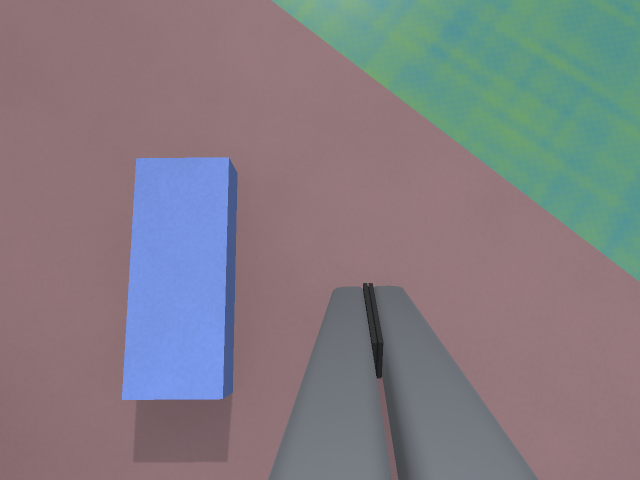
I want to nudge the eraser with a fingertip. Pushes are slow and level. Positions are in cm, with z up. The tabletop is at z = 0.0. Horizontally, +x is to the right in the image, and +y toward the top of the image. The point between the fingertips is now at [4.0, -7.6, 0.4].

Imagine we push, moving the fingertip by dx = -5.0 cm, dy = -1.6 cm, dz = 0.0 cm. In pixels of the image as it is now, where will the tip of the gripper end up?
[144, 371]

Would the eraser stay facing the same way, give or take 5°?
No
